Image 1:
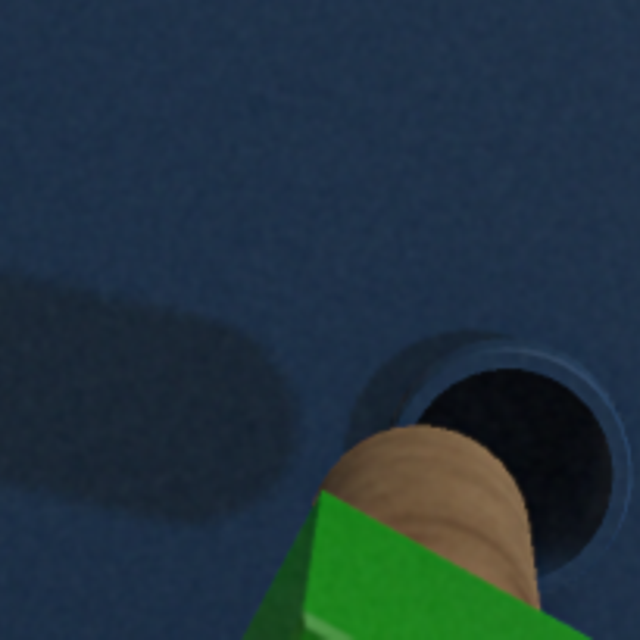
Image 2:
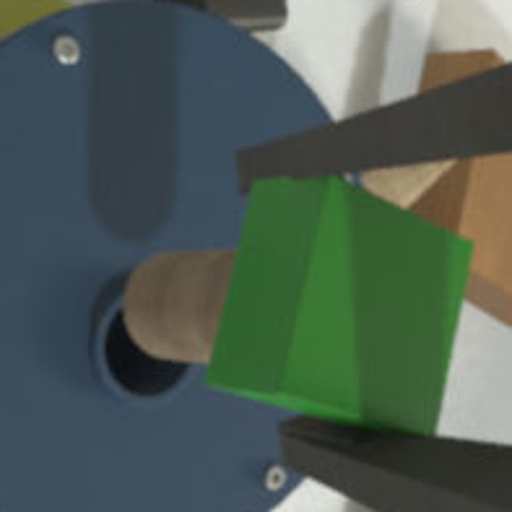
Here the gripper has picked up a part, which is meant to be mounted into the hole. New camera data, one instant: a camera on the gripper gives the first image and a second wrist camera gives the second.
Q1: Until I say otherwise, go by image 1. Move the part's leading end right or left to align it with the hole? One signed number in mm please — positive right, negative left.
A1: 9
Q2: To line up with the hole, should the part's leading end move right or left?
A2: Right
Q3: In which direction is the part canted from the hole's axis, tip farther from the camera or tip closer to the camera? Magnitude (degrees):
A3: 0°
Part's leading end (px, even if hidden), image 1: [418, 532]
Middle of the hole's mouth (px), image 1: [507, 475]
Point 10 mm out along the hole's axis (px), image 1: [512, 516]
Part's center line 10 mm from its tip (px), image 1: [417, 579]
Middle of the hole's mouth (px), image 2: [150, 345]
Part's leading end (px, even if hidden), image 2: [167, 305]
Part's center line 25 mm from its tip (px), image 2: [236, 307]
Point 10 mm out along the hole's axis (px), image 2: [174, 348]
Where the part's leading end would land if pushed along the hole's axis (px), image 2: [138, 304]
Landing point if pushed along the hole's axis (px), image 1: [418, 483]
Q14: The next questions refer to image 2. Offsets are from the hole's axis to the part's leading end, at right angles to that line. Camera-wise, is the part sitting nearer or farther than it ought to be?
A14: nearer
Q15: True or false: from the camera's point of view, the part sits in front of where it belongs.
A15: True
